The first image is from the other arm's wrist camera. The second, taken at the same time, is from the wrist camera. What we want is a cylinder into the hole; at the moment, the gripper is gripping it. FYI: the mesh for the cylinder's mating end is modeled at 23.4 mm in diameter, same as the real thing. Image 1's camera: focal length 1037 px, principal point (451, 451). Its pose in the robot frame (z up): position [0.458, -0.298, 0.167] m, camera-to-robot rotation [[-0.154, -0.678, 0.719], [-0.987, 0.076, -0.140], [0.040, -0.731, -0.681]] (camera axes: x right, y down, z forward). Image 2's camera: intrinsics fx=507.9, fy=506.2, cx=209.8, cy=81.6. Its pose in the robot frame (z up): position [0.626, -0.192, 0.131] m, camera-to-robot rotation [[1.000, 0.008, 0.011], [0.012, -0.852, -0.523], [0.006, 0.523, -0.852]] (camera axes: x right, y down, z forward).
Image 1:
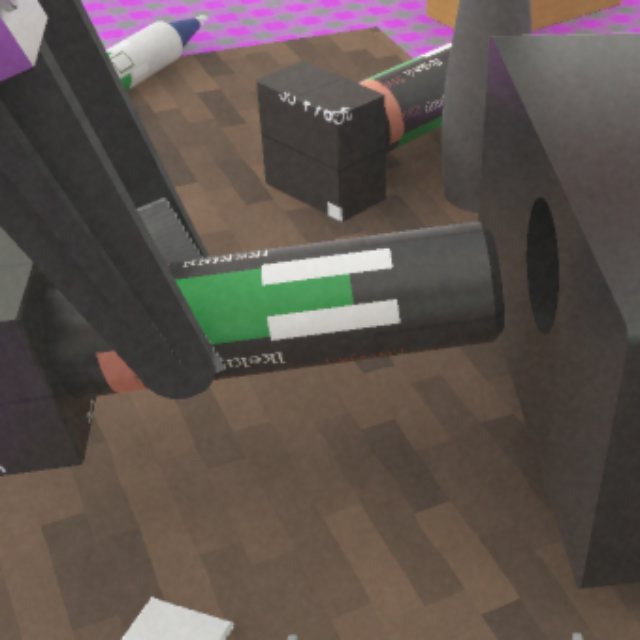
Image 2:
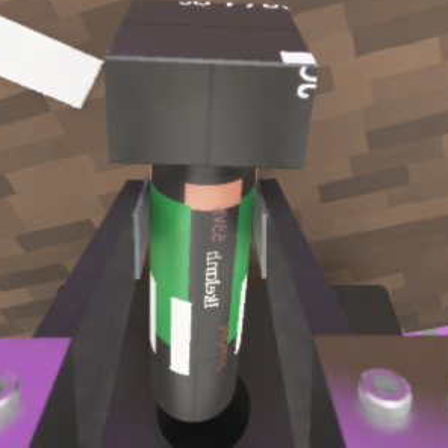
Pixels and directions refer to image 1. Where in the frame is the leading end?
(496, 280)
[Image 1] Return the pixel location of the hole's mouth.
(541, 266)
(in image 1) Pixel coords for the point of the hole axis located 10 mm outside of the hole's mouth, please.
(492, 269)
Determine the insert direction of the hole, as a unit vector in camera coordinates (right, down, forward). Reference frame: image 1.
[0.99, -0.08, 0.14]
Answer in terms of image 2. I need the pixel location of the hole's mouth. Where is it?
(203, 404)
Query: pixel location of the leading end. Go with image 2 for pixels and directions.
(193, 383)
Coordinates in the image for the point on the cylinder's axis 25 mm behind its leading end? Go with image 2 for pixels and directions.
(196, 319)
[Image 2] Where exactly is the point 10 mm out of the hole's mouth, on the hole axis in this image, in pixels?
(203, 385)
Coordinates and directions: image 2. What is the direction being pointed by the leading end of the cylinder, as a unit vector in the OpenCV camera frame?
[-0.05, 0.91, 0.42]
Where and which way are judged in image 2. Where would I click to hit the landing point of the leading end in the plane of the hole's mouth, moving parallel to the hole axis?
(193, 401)
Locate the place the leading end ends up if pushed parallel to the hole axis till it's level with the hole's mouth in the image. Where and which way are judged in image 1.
(544, 278)
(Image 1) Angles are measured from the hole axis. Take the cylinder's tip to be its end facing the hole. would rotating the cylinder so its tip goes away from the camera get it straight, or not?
yes
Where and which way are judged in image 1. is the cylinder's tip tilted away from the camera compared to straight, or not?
no
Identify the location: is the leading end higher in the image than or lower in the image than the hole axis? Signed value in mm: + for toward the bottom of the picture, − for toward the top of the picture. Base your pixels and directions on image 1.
2.3
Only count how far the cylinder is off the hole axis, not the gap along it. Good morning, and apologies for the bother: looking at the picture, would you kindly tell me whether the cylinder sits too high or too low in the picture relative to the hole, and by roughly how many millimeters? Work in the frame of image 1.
Too low, by 2.3 mm
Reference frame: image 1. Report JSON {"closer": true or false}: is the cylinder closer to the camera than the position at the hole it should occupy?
{"closer": true}
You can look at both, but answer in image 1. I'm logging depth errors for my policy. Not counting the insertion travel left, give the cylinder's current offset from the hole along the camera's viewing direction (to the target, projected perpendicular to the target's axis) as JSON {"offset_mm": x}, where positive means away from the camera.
{"offset_mm": -1.9}
